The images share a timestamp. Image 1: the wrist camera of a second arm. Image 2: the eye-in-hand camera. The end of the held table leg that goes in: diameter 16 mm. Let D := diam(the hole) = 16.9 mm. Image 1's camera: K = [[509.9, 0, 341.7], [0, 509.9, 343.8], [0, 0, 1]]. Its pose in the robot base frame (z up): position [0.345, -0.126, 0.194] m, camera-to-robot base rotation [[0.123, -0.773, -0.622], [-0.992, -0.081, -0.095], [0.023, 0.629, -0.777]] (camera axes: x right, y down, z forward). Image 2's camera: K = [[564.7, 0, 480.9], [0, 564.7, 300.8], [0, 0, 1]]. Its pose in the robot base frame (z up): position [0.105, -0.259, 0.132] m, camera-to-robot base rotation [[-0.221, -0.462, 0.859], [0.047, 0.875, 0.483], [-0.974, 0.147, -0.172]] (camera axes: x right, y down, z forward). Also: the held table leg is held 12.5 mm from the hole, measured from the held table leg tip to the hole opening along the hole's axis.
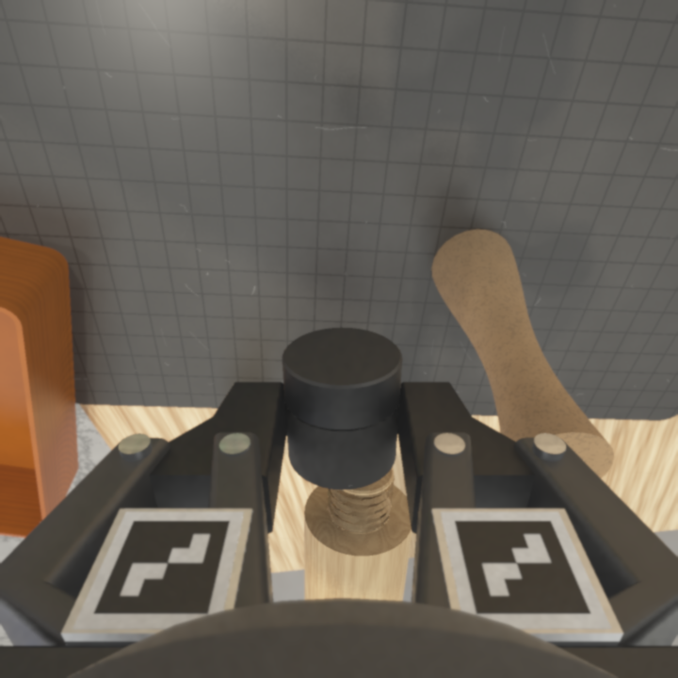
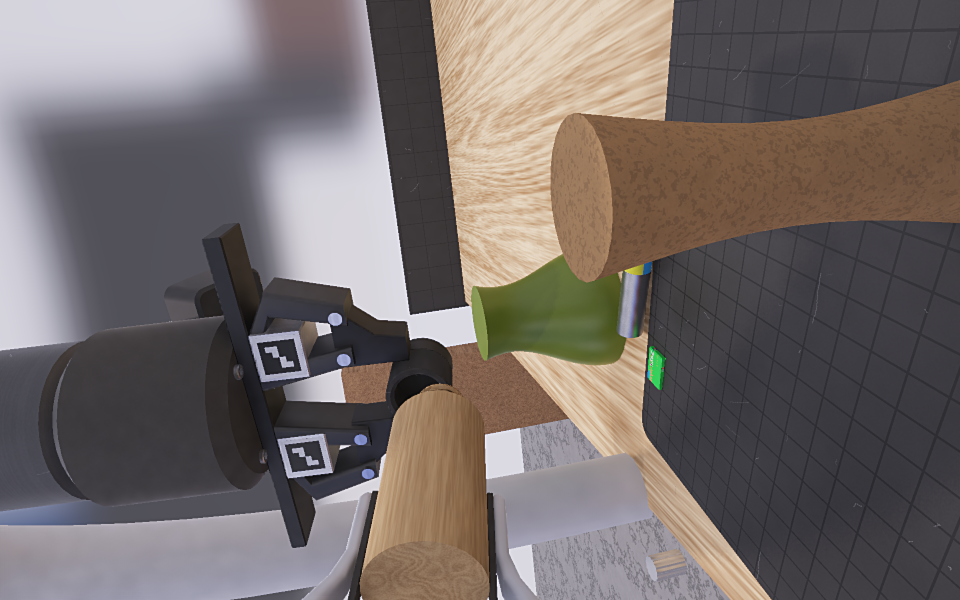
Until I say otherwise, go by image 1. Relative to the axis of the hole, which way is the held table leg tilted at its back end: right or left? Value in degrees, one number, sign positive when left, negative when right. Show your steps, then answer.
Tip at [361, 469]
30 mm back along its center line: [355, 557]
If it were straight, that would be at [359, 555]
The difference has a component of 3.7 px left
At about 3.77 px/mm, that's 3.7 / 3.77 = 1.0 mm
Its back end leans asin(1.0 / 30) = 2° that way, so its tip points right
Answer: 2
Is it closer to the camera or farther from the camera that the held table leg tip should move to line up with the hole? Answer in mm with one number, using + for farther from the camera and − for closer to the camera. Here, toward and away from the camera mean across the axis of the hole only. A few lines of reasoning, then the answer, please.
Image 1: tip at [361, 469], hole at [342, 452]
Image 2: tip at [440, 403], hole at [418, 397]
Let g be the gap along the axis, d the offset away from image 1's camera, and s the offset to the right in image 1
s ≈ 4.4 mm
In image 1 it looks 4.0 mm out along the axis: 0.76 g - 0.65 d + 0.02 s = 4.0
In image 2 it looks 7.1 mm across the axis (right is positive): 0.96 d - 0.27 s = 7.1
Solving: g = 12.5 mm, d = 8.6 mm
Answer: -8.6
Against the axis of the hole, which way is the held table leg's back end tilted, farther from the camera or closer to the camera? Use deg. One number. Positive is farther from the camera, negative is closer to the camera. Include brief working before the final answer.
Tip at [361, 469]
30 mm back along its center line: [355, 557]
If it were straight, that would be at [359, 555]
The difference has a component of 2.2 px closer to the camera
At about 3.18 px/mm, that's 2.2 / 3.18 = 0.7 mm
Its back end leans asin(0.7 / 30) = 1° that way, so its tip points farther from the camera
Answer: -1
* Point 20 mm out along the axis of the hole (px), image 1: [342, 519]
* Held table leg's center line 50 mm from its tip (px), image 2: [430, 524]
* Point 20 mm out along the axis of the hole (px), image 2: [414, 432]
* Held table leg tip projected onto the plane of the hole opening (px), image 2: [441, 383]
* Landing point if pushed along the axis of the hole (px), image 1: [362, 427]
